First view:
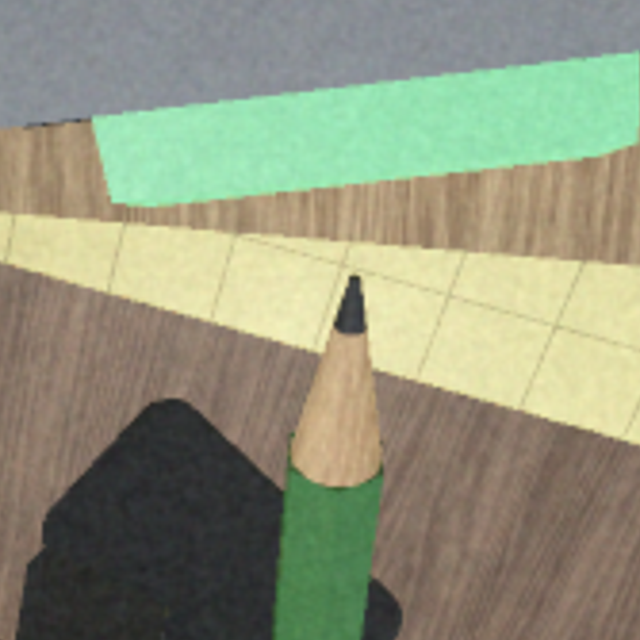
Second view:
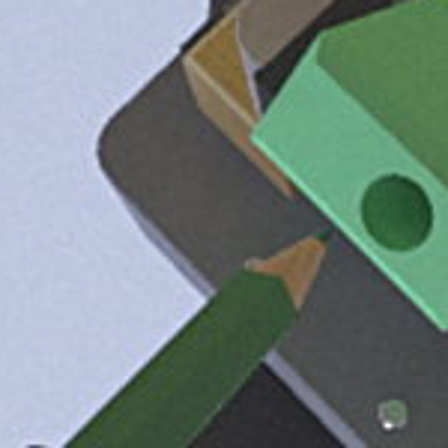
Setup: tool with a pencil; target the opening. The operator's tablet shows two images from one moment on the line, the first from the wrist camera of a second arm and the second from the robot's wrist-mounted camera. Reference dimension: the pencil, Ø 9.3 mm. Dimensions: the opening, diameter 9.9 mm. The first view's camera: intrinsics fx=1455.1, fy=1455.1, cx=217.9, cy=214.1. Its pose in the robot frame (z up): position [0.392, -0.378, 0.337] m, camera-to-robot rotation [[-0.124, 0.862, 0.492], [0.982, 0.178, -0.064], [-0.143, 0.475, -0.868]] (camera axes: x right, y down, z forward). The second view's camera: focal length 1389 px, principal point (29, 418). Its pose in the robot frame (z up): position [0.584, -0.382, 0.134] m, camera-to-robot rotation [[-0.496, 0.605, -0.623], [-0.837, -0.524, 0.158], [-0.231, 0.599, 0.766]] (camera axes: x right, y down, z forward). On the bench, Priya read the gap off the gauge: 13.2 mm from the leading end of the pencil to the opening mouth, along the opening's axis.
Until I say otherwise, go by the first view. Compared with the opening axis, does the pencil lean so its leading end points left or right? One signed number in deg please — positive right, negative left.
11
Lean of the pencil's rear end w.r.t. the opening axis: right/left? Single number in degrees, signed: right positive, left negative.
-11
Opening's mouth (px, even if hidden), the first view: (310, 141)
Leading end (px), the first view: (355, 277)
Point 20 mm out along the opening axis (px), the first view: (338, 345)
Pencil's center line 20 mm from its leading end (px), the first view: (335, 459)
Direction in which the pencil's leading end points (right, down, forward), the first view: [0.03, -0.82, -0.57]
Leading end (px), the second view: (329, 231)
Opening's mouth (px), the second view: (396, 213)
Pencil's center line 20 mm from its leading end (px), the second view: (257, 307)
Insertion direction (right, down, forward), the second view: [0.66, -0.37, 0.66]
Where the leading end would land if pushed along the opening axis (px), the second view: (384, 201)
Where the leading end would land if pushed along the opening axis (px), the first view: (338, 138)
